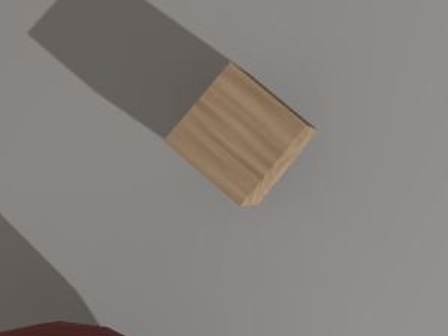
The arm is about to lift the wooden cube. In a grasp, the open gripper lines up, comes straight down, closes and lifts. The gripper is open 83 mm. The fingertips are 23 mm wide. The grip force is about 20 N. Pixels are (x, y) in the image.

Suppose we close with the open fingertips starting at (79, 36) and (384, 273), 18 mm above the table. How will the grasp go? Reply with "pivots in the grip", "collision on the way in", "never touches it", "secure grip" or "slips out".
secure grip
